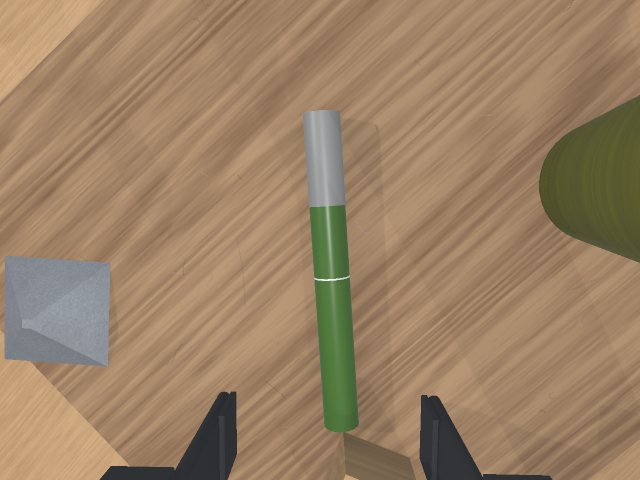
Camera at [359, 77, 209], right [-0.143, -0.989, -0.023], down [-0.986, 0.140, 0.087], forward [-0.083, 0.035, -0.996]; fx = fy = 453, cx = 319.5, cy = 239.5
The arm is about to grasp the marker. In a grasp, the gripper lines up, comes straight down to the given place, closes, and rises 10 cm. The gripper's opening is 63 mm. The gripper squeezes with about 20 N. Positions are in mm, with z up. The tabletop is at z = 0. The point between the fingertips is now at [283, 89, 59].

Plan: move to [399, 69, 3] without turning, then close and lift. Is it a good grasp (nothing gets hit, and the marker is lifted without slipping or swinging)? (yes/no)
yes

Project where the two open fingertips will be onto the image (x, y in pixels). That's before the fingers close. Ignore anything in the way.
[266, 108] and [408, 108]

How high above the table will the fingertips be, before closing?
3 mm
